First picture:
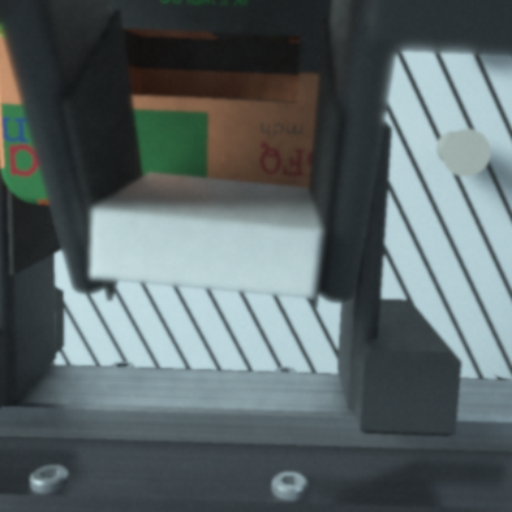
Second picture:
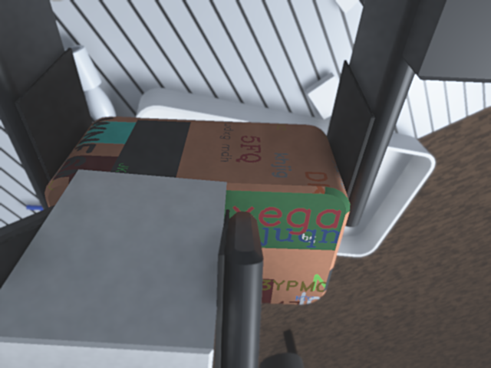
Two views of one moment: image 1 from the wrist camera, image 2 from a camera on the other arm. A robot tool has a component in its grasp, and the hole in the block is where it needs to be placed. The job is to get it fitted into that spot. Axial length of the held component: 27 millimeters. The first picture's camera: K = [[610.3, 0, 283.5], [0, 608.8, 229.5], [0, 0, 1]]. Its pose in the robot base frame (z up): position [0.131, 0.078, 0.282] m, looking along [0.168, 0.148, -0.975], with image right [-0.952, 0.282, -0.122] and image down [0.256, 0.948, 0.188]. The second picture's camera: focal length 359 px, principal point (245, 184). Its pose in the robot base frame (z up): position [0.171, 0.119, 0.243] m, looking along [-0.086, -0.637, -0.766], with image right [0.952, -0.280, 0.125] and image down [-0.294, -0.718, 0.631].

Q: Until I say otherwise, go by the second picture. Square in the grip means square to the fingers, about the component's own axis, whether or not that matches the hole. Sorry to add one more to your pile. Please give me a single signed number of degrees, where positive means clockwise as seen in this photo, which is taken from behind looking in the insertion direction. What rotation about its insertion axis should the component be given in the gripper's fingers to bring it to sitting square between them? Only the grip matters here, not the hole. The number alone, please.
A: -3

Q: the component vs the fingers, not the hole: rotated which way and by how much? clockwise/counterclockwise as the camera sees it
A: clockwise, 3°

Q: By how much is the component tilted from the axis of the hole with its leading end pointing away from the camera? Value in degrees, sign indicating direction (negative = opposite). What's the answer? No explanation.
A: 0

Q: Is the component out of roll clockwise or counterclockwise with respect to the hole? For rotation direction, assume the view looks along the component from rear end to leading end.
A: Clockwise

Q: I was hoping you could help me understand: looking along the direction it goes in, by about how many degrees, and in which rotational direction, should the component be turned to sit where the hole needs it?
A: 3° counterclockwise

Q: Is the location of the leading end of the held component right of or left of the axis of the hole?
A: Left

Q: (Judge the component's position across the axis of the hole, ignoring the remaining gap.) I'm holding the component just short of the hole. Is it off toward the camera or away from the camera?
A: It's off toward the camera.

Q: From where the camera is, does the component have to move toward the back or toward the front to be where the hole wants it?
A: back
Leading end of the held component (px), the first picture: (227, 204)
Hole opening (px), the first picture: (212, 66)
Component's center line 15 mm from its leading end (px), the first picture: (217, 228)
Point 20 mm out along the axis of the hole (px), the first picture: (191, 58)
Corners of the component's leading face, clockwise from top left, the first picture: (149, 172), (308, 187), (303, 236), (147, 221)
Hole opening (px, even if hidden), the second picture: (180, 267)
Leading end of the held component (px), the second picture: (155, 192)
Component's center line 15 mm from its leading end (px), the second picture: (130, 267)
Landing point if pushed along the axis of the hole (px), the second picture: (156, 189)
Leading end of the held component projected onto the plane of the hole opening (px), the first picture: (227, 203)
